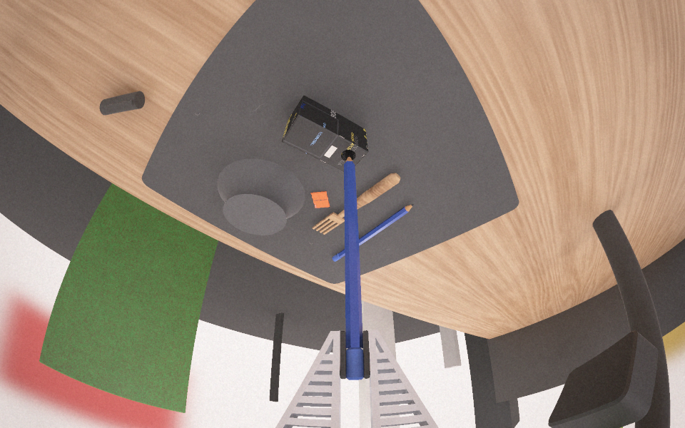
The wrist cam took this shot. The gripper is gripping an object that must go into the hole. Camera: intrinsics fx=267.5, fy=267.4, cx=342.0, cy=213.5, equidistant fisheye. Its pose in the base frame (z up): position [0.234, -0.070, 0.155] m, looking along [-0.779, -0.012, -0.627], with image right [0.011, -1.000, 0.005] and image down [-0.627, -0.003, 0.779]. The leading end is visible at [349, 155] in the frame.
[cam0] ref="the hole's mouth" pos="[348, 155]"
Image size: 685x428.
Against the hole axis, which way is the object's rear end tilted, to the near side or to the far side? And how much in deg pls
0°
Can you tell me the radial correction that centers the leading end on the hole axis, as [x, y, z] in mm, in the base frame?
[-1.4, 0.4, 0.0]
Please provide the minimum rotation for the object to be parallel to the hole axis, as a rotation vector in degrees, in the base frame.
[0, 0, 0]
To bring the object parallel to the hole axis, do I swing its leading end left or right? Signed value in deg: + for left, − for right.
0
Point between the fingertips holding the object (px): [354, 333]
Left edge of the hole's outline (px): [340, 155]
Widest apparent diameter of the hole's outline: 15 px
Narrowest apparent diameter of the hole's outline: 11 px
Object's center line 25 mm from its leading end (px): [349, 179]
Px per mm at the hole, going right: 1.4
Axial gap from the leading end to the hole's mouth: 2.2 mm
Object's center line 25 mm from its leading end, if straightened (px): [349, 179]
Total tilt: 0°
